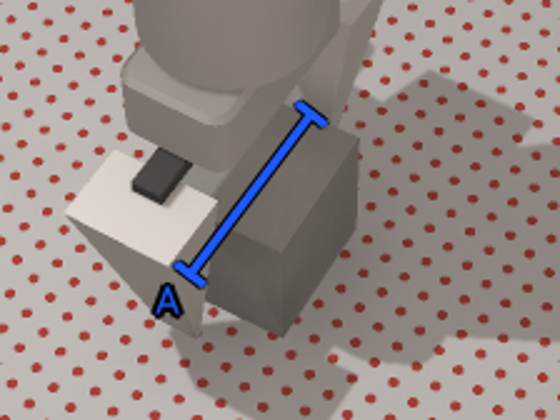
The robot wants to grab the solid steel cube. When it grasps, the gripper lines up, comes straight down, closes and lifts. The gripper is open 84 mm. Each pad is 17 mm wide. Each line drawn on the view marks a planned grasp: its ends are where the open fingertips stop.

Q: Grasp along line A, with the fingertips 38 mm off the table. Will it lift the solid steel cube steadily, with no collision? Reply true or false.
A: true
